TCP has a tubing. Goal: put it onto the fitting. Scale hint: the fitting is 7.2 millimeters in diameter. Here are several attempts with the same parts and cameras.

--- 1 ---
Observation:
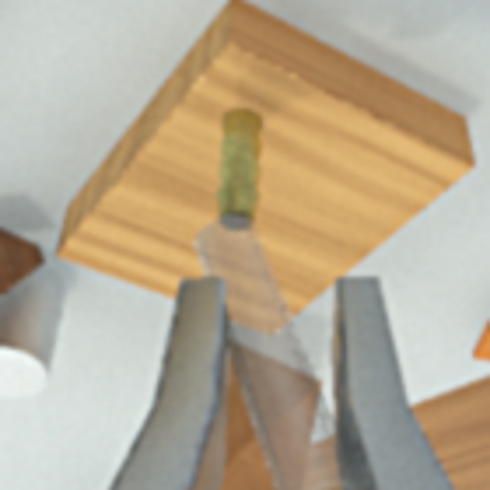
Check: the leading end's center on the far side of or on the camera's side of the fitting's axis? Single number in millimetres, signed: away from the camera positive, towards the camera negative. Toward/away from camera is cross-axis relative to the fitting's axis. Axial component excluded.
-0.2
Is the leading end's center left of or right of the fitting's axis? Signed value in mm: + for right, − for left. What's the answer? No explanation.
-1.6
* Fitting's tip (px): (236, 220)
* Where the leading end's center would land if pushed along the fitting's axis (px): (226, 219)
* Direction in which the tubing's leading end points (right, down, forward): [-0.33, -0.65, 0.68]

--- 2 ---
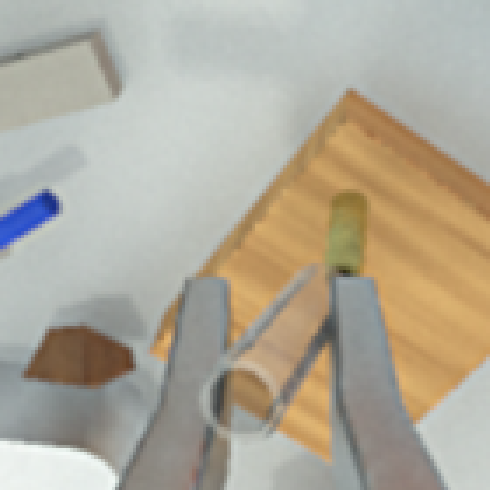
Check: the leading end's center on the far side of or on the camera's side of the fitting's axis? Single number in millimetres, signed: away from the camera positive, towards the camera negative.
0.8
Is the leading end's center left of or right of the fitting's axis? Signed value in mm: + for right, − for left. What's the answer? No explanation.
-3.2
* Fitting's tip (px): (342, 278)
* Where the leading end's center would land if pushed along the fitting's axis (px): (322, 280)
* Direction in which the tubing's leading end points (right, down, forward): [0.24, -0.07, 0.97]

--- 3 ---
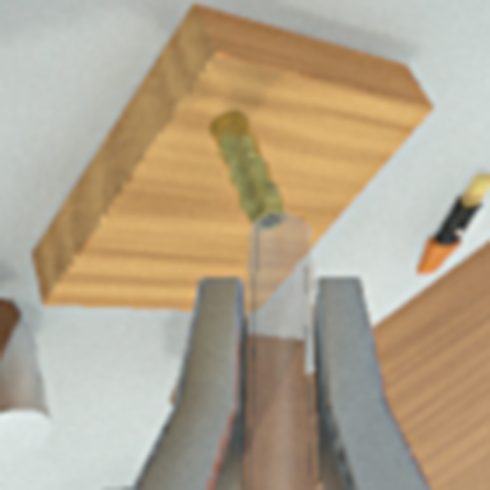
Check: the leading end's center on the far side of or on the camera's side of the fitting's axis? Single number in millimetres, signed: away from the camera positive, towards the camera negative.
-2.6
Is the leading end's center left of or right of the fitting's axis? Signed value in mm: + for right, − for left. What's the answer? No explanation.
0.6
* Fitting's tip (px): (270, 220)
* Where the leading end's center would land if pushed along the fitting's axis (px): (270, 211)
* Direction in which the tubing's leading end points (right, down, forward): [-0.01, -0.66, 0.75]

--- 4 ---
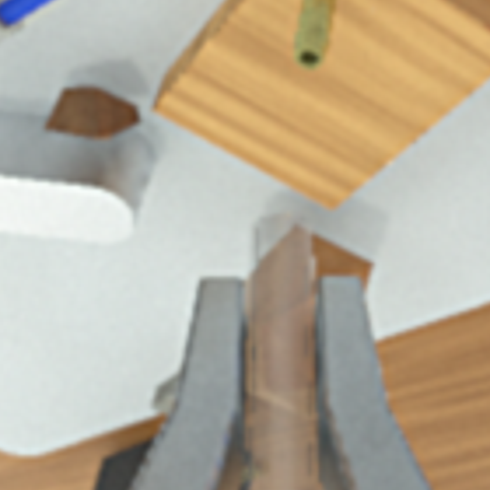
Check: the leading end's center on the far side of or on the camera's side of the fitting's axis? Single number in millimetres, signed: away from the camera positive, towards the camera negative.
3.0
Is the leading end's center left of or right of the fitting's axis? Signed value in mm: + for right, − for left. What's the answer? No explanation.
0.5
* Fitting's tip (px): (308, 57)
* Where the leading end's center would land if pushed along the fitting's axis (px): (309, 70)
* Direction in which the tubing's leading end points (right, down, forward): [-0.01, -0.66, 0.75]

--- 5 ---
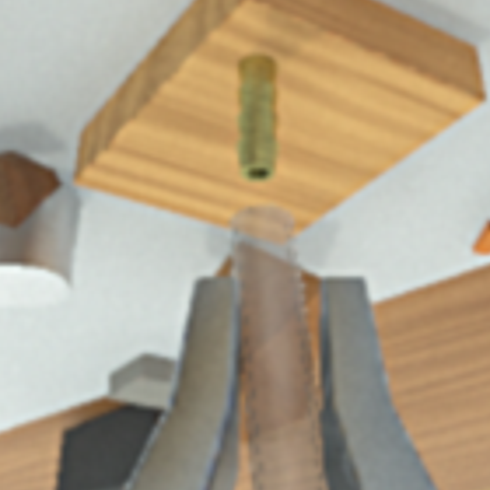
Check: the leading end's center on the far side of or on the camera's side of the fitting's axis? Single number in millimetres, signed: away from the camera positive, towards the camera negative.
-1.9
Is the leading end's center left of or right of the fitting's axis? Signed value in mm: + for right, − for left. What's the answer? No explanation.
0.5
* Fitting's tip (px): (257, 173)
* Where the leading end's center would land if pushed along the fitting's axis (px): (260, 166)
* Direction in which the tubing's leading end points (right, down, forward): [-0.12, -0.80, 0.59]

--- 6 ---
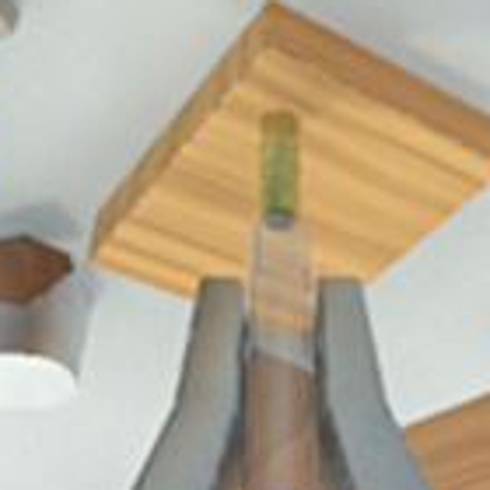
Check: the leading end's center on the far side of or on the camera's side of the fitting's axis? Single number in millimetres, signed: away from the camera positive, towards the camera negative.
0.0
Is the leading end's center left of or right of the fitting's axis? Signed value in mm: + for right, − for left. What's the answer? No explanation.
0.0
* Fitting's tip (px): (279, 220)
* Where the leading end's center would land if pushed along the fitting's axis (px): (279, 220)
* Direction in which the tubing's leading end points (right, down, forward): [-0.01, -0.66, 0.75]

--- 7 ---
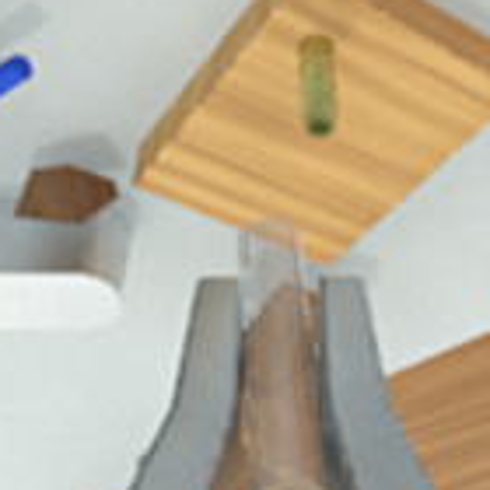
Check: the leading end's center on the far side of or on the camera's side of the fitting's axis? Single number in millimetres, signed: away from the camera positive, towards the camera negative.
1.3
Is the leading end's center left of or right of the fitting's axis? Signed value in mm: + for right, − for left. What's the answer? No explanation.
-8.7
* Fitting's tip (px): (319, 127)
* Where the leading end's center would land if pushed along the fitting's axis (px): (269, 133)
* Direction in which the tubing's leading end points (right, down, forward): [-0.08, -0.62, 0.78]

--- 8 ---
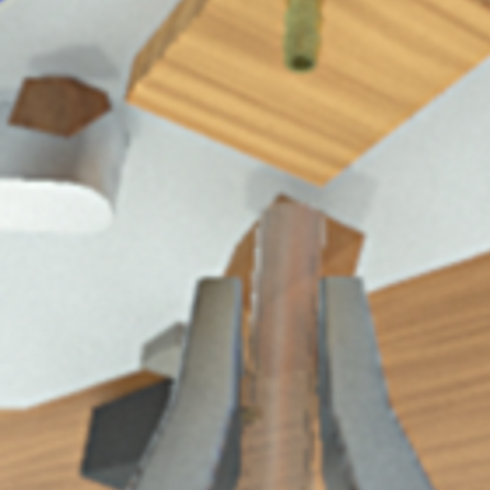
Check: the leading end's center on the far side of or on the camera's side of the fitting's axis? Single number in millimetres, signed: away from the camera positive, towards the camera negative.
3.1
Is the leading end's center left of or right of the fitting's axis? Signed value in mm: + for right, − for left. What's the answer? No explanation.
0.2
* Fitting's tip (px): (300, 63)
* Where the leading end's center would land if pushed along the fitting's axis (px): (300, 75)
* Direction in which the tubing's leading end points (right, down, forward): [0.05, -0.87, 0.49]
